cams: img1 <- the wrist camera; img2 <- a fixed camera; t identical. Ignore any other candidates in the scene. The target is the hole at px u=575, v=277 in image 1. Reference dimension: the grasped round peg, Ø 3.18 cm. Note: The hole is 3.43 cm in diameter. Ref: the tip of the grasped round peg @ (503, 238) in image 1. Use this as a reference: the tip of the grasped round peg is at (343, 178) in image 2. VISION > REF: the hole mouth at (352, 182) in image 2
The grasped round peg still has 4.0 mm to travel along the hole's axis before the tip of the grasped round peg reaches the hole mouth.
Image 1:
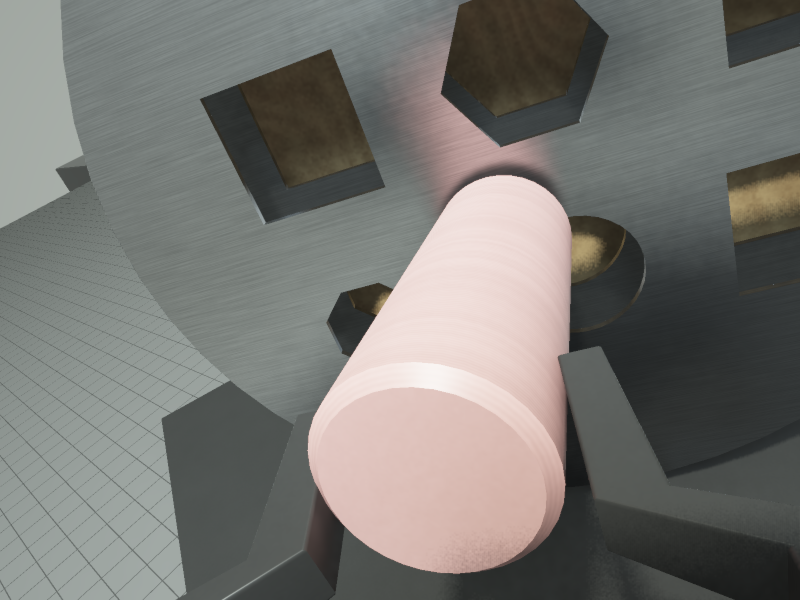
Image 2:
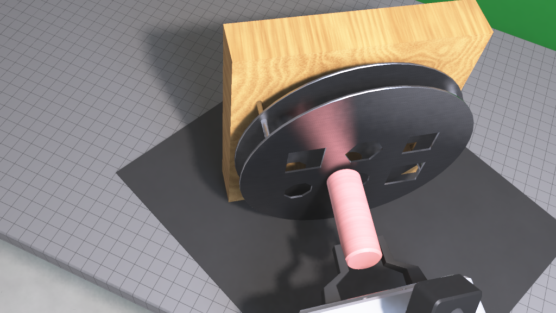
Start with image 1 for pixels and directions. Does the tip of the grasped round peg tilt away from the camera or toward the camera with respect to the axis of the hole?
Away
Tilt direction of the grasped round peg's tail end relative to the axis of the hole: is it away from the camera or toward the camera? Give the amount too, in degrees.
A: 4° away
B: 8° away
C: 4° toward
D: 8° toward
D
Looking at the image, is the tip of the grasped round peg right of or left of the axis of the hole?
Left
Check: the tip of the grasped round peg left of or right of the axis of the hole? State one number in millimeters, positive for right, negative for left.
-15.2
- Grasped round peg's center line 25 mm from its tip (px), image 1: (491, 278)
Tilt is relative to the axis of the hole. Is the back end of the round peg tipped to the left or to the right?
left
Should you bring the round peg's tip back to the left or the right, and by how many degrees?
The left, 7°
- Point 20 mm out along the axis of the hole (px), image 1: (587, 321)
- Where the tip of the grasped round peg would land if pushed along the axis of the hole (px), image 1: (503, 230)
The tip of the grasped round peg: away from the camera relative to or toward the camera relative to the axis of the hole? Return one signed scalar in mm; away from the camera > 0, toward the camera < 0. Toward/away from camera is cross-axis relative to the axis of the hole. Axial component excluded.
-17.1
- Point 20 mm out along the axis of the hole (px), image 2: (358, 200)
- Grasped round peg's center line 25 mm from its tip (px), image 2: (348, 199)
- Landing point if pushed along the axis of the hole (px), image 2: (341, 174)
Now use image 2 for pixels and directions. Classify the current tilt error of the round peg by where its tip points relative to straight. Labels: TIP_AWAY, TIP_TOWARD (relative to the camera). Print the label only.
TIP_AWAY
